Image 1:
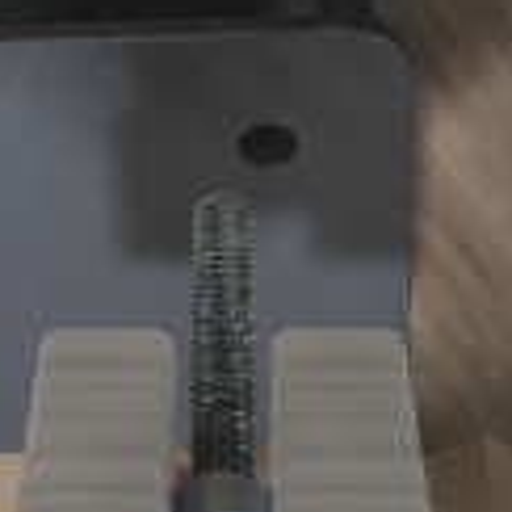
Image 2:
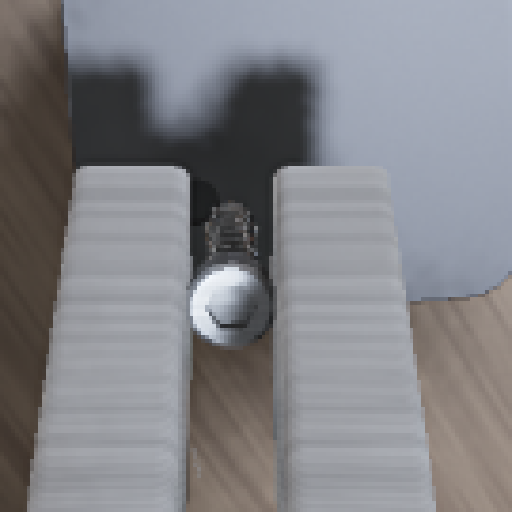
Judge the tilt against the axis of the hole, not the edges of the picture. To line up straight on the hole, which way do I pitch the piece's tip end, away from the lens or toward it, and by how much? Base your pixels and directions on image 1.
Away from the lens, 4°
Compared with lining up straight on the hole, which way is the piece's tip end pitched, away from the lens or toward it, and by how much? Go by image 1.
Toward the lens, 4°
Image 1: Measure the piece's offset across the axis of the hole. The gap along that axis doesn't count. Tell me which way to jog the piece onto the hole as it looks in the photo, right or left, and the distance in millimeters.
Right, 4 millimeters
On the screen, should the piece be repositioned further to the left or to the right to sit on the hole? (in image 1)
It should be repositioned further to the right.
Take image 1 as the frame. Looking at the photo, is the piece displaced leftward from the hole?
Yes
